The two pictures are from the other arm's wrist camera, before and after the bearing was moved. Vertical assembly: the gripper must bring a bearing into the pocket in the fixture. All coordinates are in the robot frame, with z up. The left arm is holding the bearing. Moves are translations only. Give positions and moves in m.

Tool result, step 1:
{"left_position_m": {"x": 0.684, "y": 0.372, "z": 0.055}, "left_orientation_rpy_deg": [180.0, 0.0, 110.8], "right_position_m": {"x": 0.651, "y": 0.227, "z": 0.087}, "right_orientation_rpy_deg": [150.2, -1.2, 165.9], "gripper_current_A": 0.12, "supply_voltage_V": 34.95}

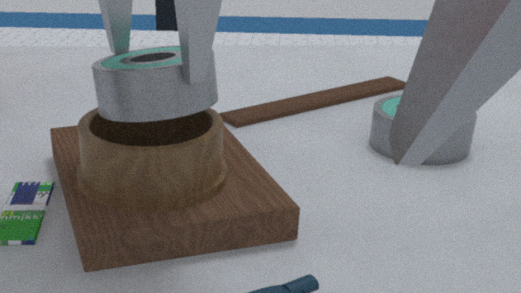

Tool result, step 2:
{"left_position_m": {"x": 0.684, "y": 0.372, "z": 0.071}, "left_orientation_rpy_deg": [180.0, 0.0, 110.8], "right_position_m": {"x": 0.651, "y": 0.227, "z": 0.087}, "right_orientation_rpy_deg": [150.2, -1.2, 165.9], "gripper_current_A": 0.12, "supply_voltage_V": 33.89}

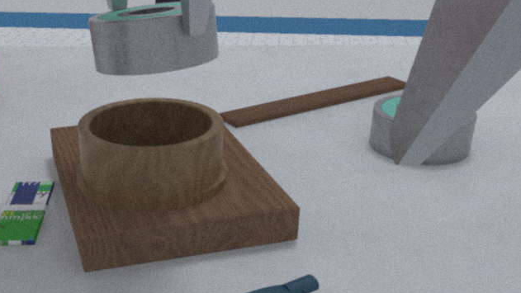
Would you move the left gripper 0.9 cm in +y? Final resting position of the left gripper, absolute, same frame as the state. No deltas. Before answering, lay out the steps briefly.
Now at {"x": 0.684, "y": 0.372, "z": 0.071}
Move by {"x": 0.000, "y": 0.009, "z": 0.000}
x: 0.684 + 0.000 = 0.684
y: 0.372 + 0.009 = 0.381
z: 0.071 + 0.000 = 0.071
=> {"x": 0.684, "y": 0.381, "z": 0.071}
